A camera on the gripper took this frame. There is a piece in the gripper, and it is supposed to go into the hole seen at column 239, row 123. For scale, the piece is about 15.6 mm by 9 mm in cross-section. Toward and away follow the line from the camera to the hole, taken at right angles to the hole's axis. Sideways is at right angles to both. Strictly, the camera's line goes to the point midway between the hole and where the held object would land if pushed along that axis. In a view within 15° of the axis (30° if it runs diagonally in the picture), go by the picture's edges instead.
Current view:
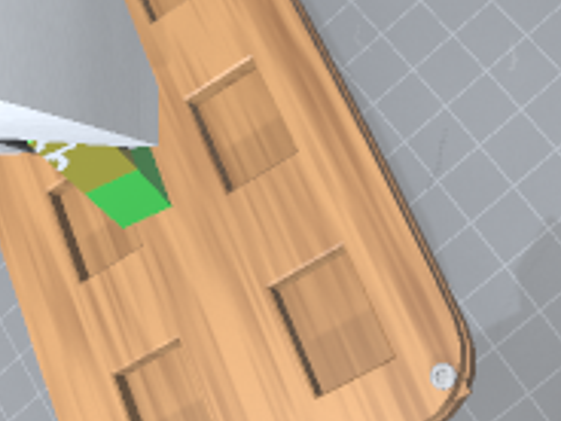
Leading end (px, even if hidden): [135, 179]
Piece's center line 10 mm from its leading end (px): [113, 157]
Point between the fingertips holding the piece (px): [84, 123]
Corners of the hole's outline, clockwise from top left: [185, 98], [250, 56], [296, 150], [227, 192]
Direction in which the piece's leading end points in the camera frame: [0.34, 0.27, 0.90]
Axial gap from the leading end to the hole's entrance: 23.3 mm
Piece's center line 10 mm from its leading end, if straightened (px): [103, 164]
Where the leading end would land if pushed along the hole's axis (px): [199, 211]

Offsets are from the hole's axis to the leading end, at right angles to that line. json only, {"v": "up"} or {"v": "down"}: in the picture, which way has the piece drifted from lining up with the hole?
{"v": "down"}

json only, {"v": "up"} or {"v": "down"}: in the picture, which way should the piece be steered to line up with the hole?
{"v": "up"}

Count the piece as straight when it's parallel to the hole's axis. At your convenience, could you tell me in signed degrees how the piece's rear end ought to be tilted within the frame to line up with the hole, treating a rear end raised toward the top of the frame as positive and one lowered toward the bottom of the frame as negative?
-10°

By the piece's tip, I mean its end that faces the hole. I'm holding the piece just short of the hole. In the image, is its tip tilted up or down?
Down

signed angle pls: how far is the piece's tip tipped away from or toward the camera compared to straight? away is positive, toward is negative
+6°

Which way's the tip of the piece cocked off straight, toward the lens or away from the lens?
Away

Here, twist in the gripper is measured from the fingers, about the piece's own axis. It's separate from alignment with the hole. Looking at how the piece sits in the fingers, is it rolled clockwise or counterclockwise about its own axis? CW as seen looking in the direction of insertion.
Counterclockwise

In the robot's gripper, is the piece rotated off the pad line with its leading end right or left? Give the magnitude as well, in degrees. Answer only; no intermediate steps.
0 deg
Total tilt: 12 deg
